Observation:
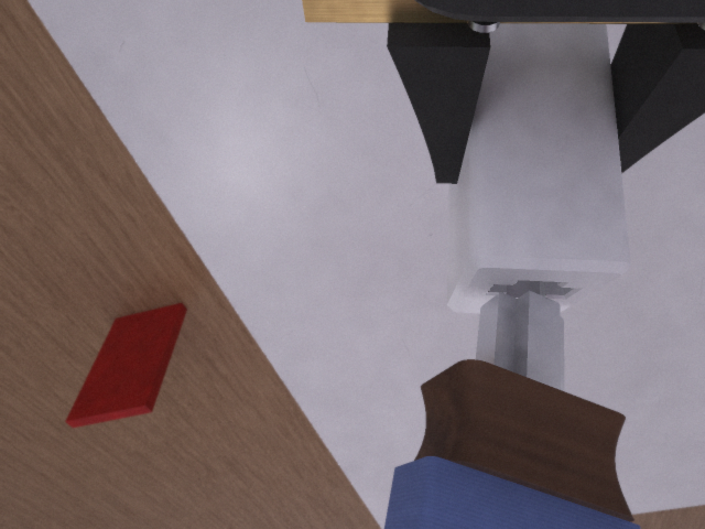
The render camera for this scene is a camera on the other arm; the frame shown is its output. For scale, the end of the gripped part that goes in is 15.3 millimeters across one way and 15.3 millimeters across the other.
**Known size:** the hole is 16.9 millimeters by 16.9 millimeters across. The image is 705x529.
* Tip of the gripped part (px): [521, 310]
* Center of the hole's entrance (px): [531, 292]
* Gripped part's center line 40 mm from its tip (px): [512, 519]
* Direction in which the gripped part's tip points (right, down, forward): [0.22, -0.80, 0.56]
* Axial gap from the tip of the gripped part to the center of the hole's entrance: 5.2 mm
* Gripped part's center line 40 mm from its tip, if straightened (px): [528, 521]
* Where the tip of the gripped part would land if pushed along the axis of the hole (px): [520, 287]

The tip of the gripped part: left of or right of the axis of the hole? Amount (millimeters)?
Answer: Left, 2.1 mm

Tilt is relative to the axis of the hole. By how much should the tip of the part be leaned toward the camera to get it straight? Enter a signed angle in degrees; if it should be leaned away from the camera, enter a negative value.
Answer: 19.7°

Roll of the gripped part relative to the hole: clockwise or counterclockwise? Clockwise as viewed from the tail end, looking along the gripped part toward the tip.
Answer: Clockwise

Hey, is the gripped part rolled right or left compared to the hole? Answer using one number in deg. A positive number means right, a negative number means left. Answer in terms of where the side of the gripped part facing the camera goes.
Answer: 21.0

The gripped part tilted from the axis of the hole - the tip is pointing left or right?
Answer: Right

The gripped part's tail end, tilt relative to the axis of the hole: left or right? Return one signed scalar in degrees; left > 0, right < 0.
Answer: 3.3

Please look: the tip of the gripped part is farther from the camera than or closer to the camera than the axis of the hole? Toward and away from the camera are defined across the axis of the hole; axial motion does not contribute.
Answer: Closer

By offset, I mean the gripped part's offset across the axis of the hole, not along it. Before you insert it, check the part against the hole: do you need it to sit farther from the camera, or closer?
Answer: Farther
